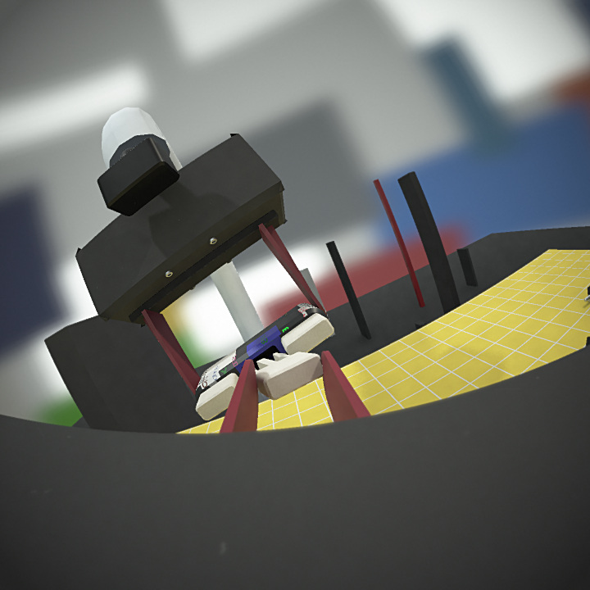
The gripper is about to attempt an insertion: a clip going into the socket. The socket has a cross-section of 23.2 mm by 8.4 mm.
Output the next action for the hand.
Tilt the clip's rear end 16 degrees left and 9 degrees away from the camera, pivoting on its tip. Roll it 16 degrees counterclockwise, as seen from its rear end. Then push it straight in.
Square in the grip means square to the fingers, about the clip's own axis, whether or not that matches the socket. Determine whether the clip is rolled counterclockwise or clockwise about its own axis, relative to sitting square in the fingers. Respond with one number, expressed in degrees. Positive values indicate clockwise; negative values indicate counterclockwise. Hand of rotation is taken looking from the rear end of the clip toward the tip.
-15
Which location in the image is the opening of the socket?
(261, 362)
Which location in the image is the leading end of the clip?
(262, 365)
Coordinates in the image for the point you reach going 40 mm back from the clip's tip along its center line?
(291, 375)
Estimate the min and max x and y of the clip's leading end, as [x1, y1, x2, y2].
[243, 352, 280, 379]
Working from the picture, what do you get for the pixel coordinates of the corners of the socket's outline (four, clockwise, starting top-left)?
(240, 368), (274, 344), (282, 355), (249, 379)
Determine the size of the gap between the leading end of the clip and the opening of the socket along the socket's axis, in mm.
6 mm
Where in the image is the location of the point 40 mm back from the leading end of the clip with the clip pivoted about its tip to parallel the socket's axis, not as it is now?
(267, 396)
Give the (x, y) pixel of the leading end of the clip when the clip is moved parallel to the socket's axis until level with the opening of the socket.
(261, 362)
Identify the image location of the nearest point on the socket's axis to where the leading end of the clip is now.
(262, 365)
